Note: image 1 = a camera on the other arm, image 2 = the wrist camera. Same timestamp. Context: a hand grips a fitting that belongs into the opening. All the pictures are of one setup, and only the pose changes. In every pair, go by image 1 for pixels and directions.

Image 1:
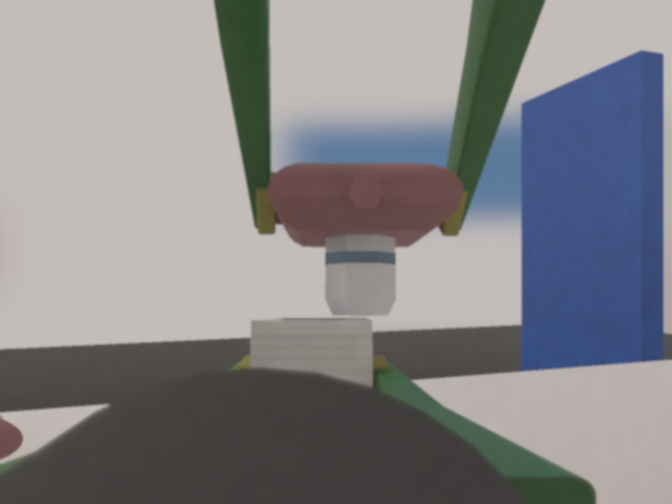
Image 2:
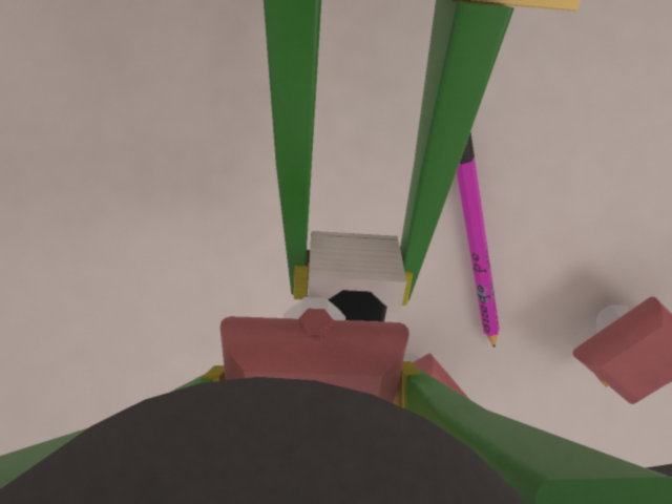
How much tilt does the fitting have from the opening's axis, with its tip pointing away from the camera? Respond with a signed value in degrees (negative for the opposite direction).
0

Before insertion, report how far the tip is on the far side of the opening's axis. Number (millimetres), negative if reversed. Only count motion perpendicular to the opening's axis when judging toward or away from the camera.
0.0

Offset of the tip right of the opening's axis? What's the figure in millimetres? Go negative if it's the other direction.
15.0

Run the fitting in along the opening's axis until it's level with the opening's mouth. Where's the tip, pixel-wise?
(359, 318)

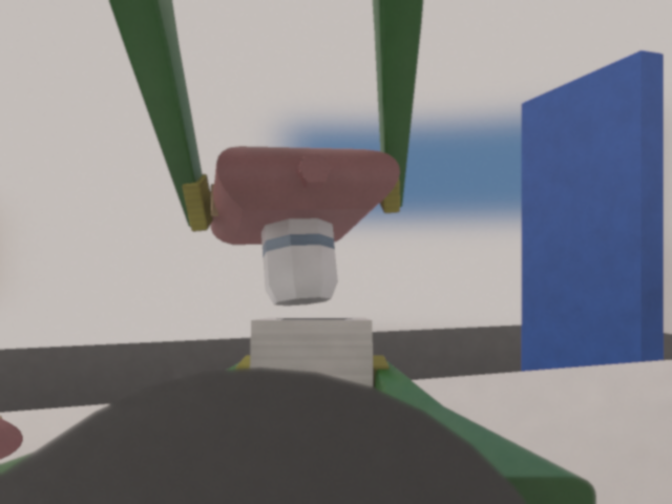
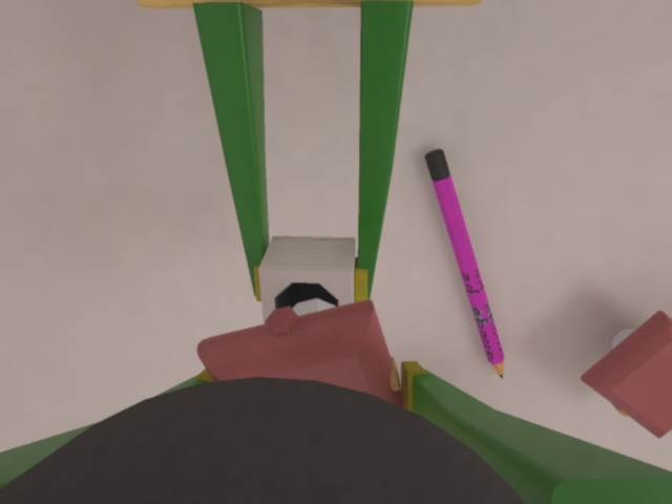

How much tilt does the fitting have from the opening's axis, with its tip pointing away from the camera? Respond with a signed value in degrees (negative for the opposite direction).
-6

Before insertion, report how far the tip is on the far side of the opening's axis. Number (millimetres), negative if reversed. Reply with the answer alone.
0.0

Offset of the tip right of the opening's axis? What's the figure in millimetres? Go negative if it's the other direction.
-3.9

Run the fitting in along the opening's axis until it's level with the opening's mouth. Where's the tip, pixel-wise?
(302, 318)

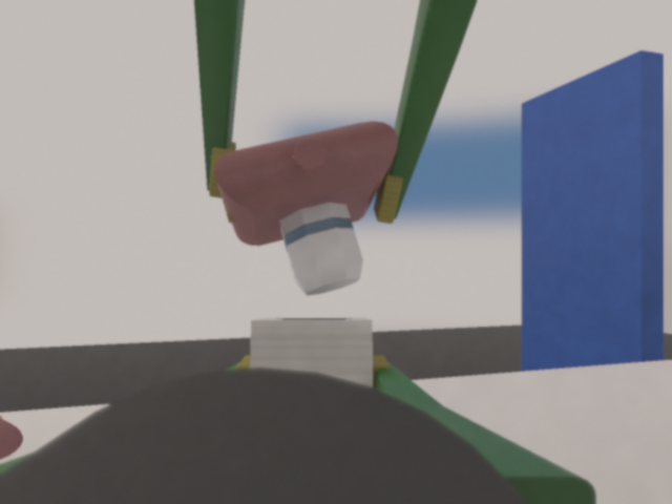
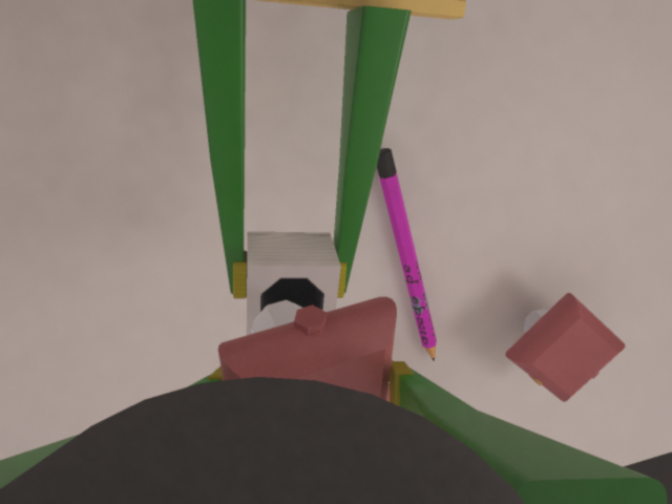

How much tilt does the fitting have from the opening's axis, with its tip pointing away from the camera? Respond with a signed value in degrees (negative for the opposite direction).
-6

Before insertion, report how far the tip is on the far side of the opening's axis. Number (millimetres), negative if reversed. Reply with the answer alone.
-0.2

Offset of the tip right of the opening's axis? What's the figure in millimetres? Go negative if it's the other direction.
6.2

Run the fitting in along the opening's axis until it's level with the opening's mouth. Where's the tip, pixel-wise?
(333, 318)

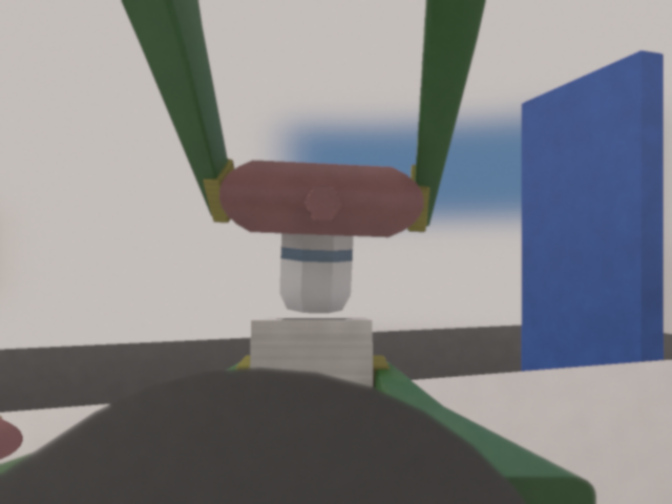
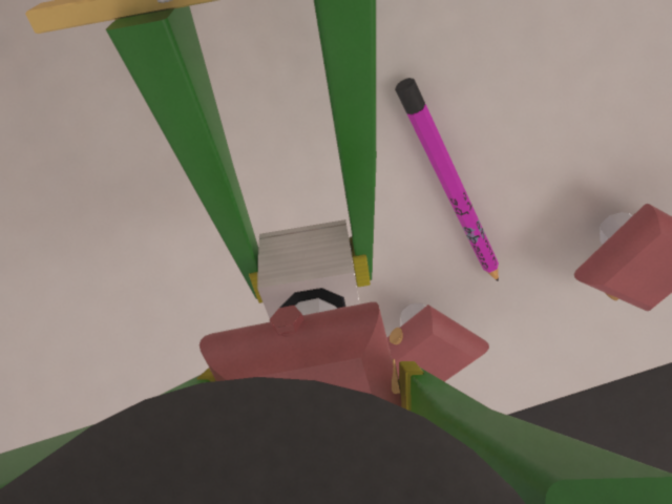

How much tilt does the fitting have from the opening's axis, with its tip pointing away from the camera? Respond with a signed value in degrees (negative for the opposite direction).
11

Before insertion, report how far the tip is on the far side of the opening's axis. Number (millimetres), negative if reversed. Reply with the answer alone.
0.0

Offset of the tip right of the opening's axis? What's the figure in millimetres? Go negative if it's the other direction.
0.0

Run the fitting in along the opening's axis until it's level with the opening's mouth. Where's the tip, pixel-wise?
(314, 318)

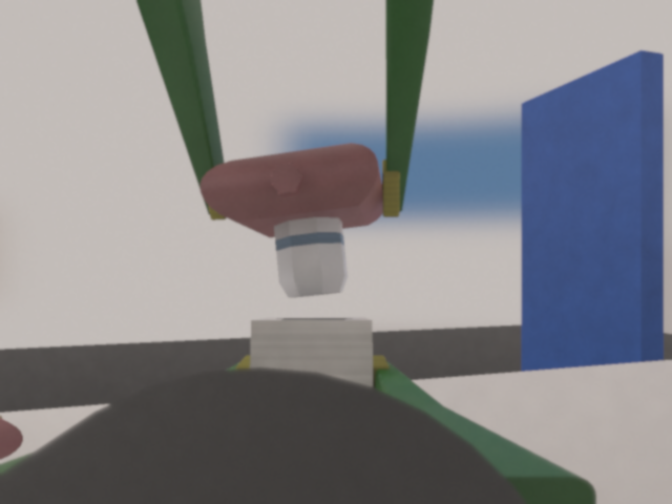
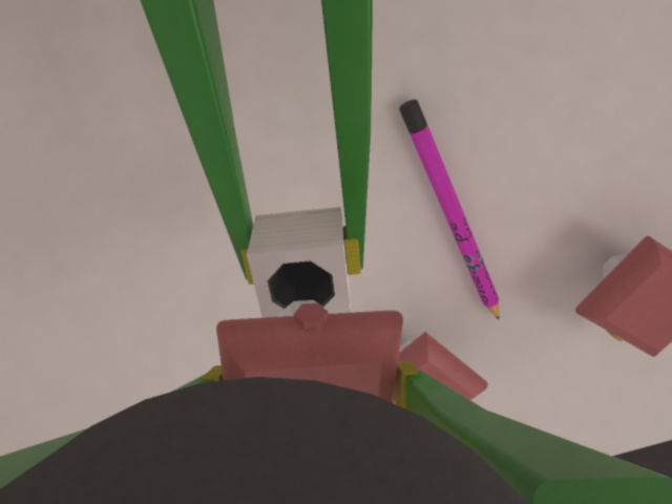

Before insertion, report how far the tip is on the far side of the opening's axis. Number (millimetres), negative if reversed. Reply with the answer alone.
8.7

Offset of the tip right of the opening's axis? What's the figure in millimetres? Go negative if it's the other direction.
0.4

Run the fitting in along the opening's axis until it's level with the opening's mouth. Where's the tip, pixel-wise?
(315, 318)

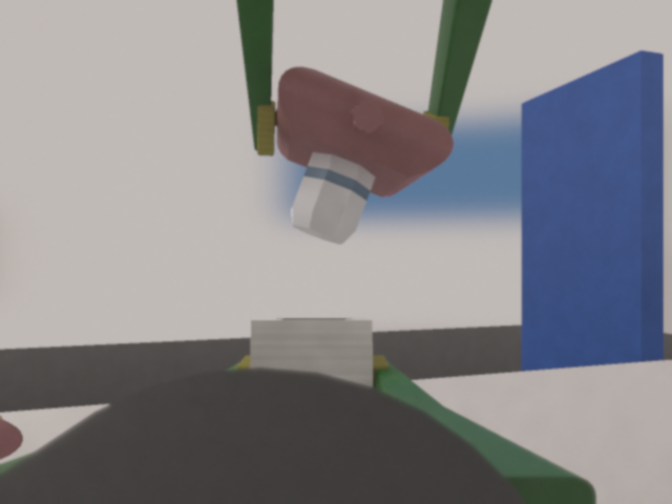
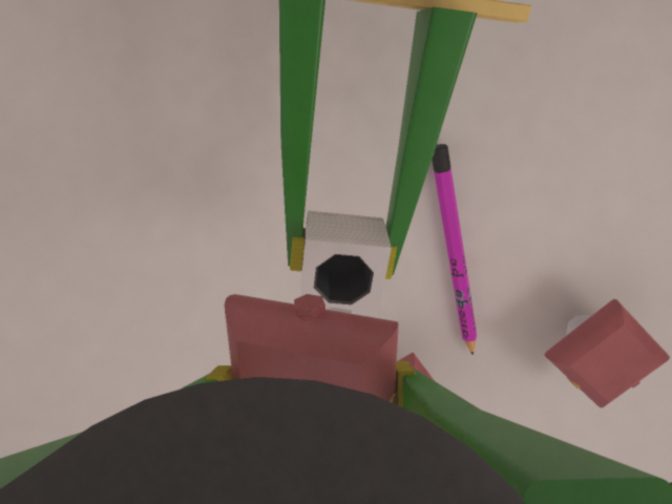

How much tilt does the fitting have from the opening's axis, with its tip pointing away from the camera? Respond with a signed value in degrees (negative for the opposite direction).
2

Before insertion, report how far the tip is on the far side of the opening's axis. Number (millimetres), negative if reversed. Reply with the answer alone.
4.3

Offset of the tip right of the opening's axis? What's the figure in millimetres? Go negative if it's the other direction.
0.9

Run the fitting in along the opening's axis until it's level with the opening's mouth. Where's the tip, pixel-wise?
(317, 318)
